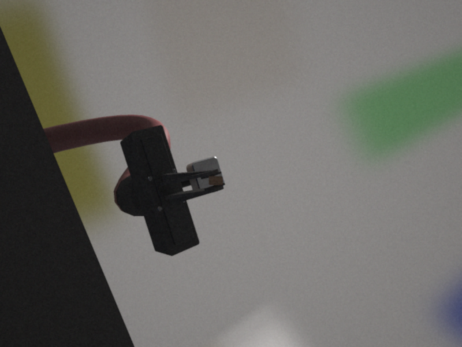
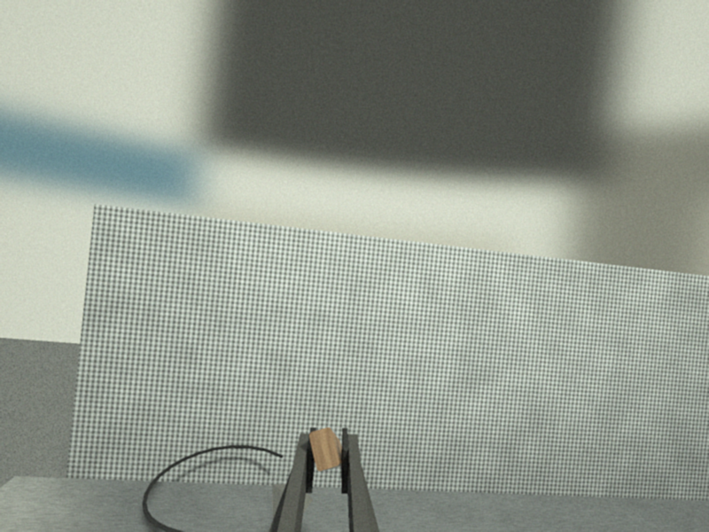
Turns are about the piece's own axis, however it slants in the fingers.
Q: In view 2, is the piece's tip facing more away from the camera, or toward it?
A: away

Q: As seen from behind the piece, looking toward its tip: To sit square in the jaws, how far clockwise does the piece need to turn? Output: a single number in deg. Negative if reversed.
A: +17

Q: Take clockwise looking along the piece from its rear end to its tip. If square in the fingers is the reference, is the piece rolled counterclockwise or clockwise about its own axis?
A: counterclockwise

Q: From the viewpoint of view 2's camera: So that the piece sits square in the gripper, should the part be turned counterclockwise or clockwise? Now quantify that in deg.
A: clockwise, 17°
